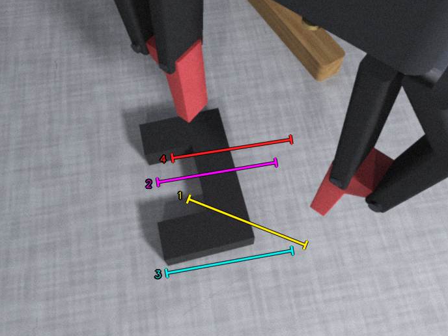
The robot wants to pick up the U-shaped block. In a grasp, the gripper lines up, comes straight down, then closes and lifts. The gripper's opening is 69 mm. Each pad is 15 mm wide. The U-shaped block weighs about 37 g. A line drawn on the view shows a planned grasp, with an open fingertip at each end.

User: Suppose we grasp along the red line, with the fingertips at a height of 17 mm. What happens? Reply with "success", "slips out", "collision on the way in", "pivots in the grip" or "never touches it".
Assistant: never touches it
